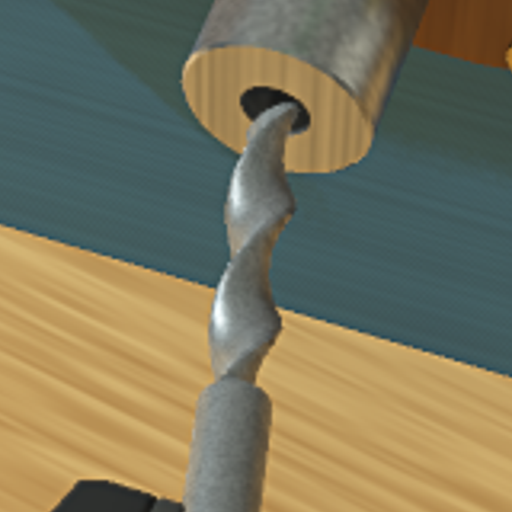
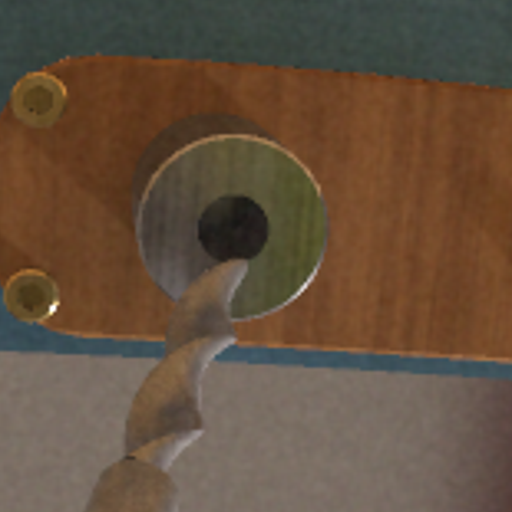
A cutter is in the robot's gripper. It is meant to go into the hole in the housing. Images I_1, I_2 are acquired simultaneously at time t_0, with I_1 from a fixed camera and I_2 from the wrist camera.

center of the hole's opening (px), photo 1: [275, 111]
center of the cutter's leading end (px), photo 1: [272, 122]
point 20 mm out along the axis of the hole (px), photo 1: [206, 270]
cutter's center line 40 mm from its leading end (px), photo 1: [233, 414]
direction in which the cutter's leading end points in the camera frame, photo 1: [0.06, -0.61, 0.79]
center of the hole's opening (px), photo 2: [233, 229]
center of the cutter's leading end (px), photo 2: [222, 278]
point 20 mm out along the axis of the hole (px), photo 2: [255, 269]
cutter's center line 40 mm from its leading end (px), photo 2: [134, 501]
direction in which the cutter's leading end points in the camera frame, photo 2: [0.24, -0.56, 0.79]
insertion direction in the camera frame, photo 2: [0.00, -0.36, 0.93]
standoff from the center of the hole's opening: 4.5 mm
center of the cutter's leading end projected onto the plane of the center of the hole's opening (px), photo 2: [219, 269]
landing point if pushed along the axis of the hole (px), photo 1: [287, 87]
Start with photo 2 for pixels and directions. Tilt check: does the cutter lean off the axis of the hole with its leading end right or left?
right
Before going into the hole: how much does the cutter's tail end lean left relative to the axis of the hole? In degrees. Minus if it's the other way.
14
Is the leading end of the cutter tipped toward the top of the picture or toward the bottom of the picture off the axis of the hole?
up
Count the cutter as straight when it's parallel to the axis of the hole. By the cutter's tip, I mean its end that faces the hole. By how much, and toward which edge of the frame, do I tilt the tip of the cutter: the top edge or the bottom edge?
14° toward the bottom edge
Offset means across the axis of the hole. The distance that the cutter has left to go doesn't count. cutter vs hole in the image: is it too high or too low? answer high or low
low
